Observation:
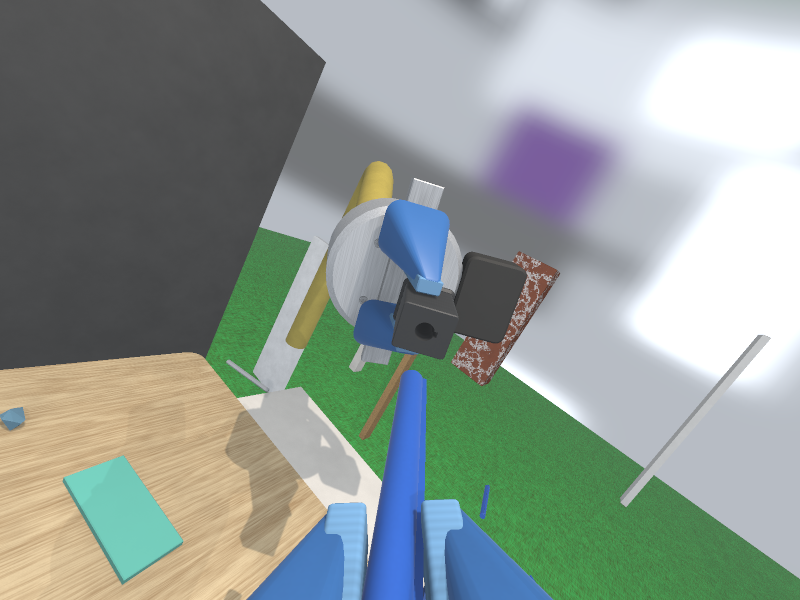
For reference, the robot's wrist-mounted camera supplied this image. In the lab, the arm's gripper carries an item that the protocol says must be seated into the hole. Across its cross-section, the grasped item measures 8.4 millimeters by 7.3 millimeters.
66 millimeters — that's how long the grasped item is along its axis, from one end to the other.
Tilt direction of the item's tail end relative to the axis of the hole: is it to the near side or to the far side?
near side

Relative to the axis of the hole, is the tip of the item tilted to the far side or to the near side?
far side

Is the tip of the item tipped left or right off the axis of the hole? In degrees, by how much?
2° right

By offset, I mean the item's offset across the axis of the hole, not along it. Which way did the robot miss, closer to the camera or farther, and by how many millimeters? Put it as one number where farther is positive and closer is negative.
+6.0 mm

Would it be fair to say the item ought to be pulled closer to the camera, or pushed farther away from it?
pulled

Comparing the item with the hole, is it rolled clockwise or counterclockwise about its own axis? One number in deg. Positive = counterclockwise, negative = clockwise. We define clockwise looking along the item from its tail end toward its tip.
13

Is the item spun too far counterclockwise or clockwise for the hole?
Counterclockwise
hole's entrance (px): (424, 331)
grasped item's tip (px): (411, 379)
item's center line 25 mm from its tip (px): (406, 428)
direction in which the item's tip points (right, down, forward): [0.09, -0.26, 0.96]
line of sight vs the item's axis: 29°
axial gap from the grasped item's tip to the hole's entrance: 24.1 mm
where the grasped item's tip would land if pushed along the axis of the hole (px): (412, 345)
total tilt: 4°
